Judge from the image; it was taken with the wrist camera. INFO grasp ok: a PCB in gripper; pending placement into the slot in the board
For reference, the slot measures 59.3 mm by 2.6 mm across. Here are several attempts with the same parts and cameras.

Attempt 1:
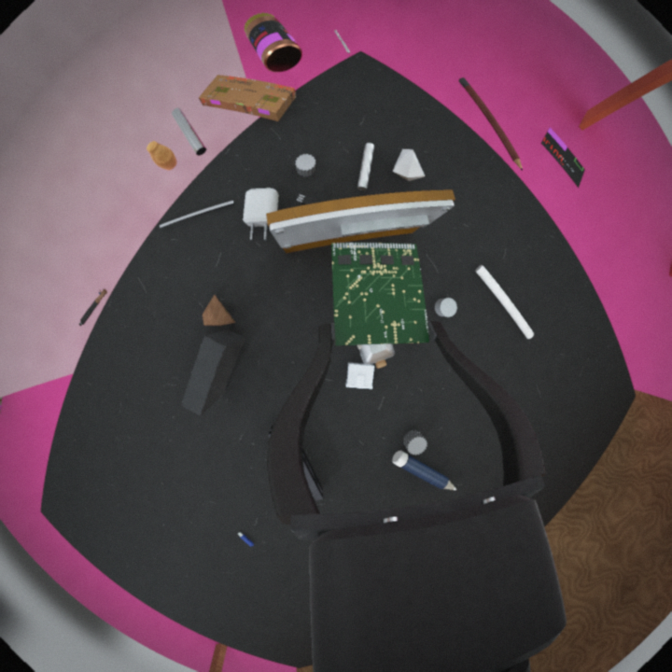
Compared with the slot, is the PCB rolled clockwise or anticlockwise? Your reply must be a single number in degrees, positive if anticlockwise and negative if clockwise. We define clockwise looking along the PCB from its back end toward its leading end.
0

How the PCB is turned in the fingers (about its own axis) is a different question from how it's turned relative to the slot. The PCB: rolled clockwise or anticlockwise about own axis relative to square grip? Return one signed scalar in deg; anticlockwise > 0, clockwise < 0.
0

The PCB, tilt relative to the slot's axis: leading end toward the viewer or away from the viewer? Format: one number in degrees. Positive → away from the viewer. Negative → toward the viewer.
20

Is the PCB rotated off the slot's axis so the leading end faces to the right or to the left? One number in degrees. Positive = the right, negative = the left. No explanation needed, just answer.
4

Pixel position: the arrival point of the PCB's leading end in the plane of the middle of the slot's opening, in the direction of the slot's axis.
(372, 230)

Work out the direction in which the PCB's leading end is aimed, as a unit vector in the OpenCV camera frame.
[-0.04, -0.98, 0.21]

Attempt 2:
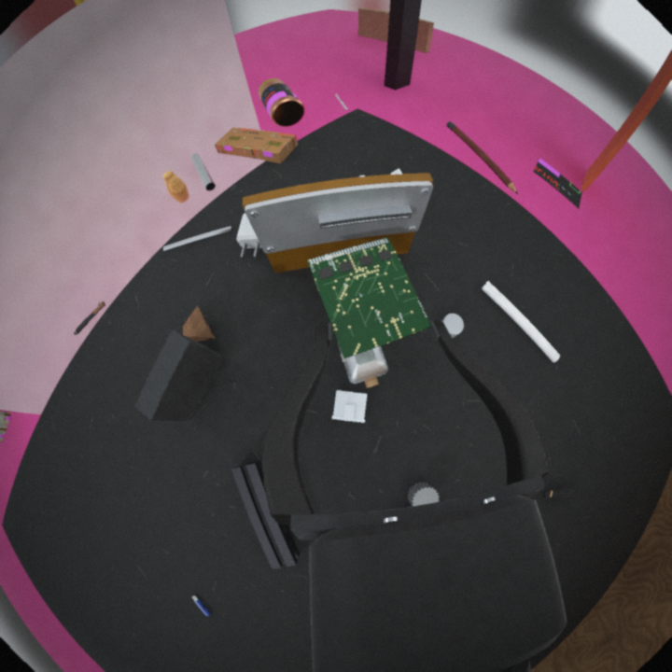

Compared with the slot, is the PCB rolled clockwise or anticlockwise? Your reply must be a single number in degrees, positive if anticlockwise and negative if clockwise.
-3

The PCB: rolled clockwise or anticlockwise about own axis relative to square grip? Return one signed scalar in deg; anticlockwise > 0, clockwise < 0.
0

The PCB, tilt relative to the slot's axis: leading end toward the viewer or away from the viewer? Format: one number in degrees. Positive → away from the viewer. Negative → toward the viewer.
-4

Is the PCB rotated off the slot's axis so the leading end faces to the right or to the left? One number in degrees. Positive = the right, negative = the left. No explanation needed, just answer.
-10

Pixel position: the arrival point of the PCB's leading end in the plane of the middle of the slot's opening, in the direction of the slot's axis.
(345, 232)

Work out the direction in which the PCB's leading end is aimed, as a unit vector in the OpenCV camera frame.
[-0.34, -0.91, 0.22]

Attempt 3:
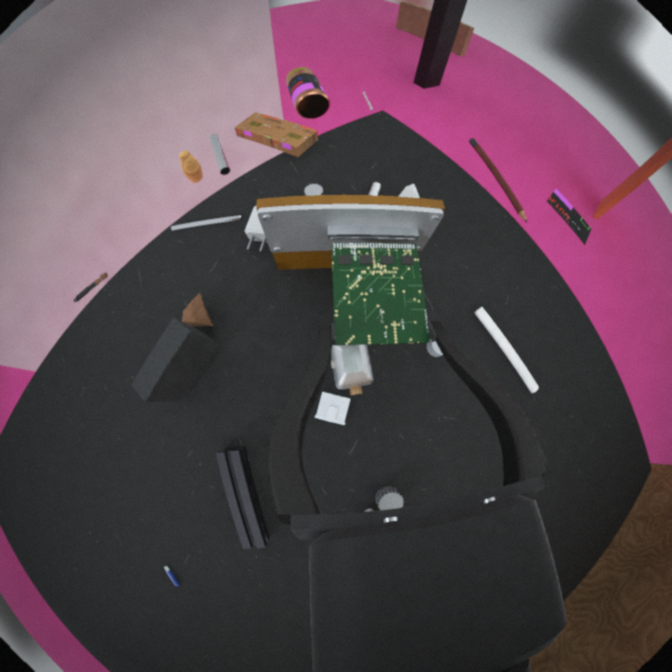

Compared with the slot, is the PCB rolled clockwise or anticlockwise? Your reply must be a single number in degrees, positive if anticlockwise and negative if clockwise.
0

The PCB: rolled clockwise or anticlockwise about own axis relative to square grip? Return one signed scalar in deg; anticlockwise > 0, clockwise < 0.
0

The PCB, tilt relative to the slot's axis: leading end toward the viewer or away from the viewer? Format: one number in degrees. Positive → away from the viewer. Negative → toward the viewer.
0

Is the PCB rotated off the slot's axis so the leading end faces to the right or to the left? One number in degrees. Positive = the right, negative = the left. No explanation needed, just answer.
0

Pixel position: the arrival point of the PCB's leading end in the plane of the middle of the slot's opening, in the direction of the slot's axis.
(374, 236)

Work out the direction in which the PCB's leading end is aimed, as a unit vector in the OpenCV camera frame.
[-0.04, -0.98, 0.21]

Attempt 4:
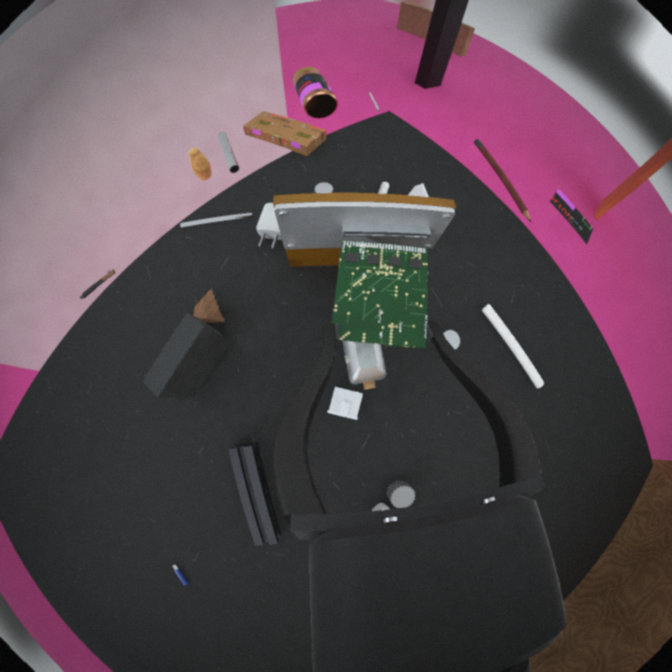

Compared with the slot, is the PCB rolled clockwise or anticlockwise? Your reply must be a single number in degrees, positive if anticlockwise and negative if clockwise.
7

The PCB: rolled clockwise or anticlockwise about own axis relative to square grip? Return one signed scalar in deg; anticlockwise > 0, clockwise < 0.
7

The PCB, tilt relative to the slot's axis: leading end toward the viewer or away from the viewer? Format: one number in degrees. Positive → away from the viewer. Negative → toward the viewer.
2

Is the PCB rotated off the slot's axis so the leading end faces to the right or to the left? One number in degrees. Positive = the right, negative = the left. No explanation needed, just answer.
9

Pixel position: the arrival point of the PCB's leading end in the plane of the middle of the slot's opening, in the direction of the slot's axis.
(383, 232)

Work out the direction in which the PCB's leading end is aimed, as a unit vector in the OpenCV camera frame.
[0.12, -0.97, 0.21]
